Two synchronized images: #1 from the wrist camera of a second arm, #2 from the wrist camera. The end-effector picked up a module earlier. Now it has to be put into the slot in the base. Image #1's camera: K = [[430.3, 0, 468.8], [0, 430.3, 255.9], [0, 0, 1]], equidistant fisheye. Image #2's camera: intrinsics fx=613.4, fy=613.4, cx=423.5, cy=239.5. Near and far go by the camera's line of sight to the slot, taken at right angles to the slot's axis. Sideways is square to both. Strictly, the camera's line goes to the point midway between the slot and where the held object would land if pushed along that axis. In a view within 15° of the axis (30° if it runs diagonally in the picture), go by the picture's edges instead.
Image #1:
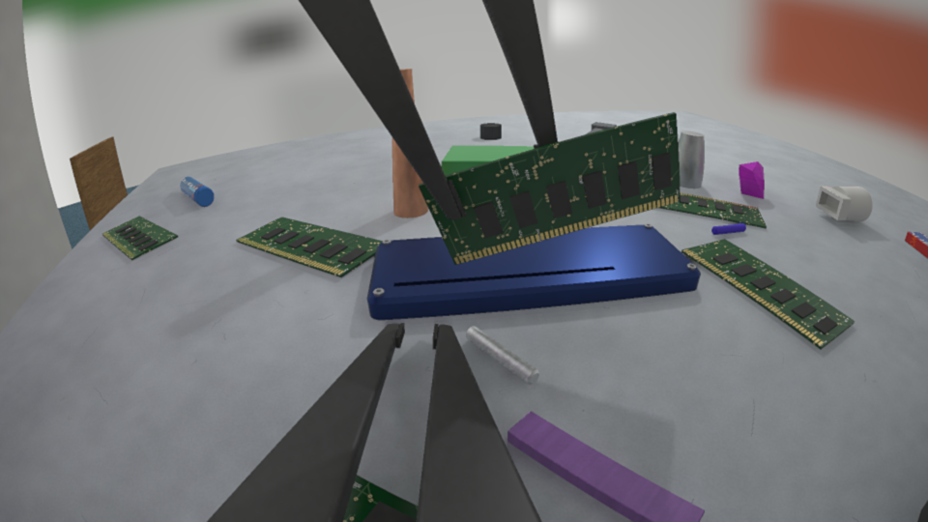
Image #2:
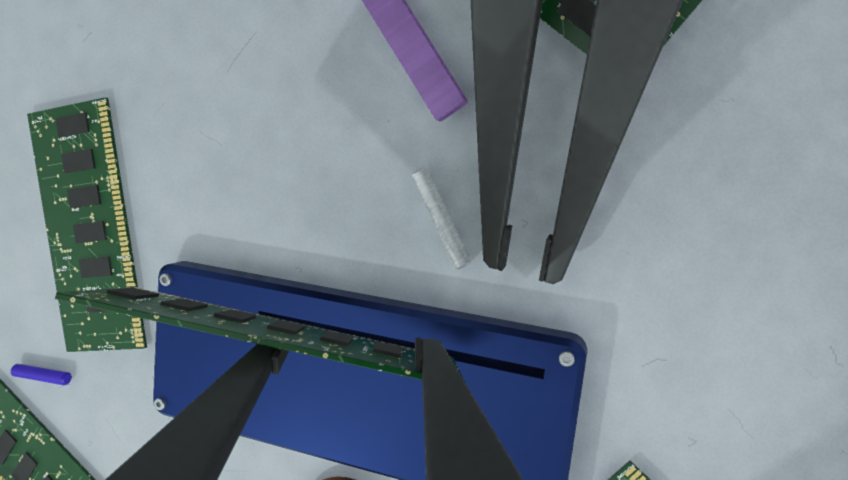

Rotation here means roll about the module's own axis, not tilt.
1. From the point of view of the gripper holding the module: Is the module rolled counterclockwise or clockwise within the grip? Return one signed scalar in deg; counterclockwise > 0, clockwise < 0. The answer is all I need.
-11.7

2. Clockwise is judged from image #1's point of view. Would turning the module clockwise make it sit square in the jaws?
no

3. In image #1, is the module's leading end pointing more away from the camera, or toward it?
away
